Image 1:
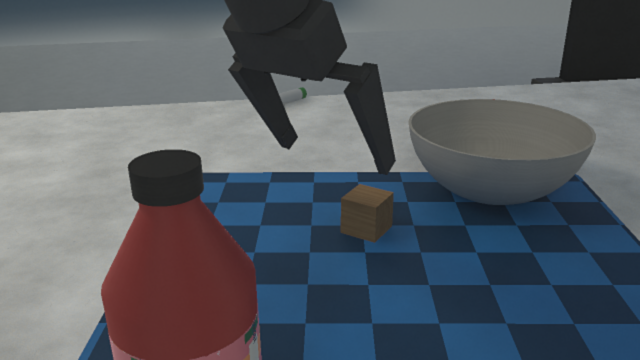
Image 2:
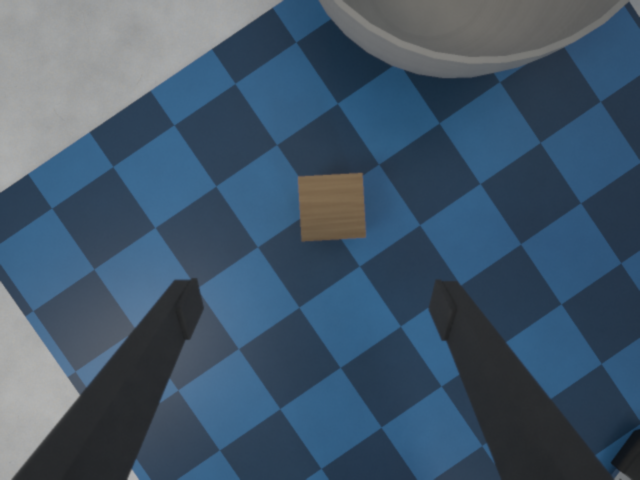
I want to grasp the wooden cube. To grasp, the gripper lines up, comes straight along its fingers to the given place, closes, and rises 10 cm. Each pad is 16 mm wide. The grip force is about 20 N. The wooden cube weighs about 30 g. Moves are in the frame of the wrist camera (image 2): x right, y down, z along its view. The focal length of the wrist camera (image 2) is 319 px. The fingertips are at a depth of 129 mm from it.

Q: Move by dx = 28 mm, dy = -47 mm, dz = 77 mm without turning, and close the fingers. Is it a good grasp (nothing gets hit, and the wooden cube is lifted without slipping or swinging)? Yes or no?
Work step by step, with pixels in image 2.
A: Open fingertips: [289, 200] and [433, 202]
Their height above the table: 13 mm
Way in: clear.
The fingers overlap it by 32 mm from their tips.
Width at the pads: 36 mm
Once gripped, the pads press on it head-on.
Weight: about 30 g
Center of mass: [330, 209]
The pads can hold that.
Answer: Yes
